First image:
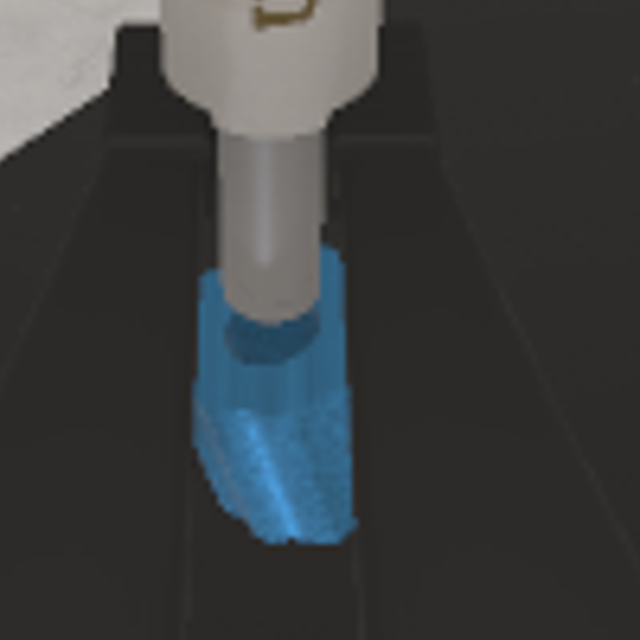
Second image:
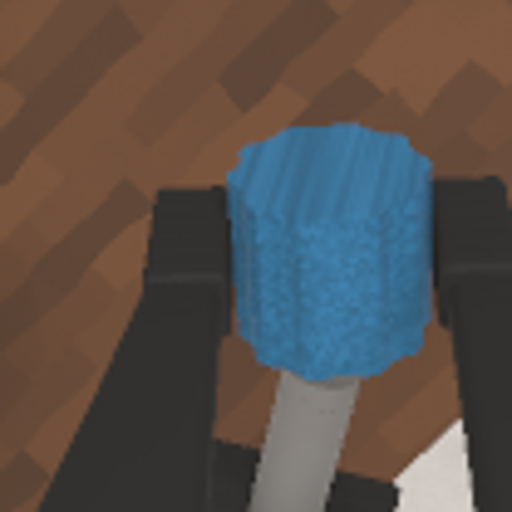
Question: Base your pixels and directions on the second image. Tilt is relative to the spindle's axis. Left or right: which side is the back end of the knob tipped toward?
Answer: Left
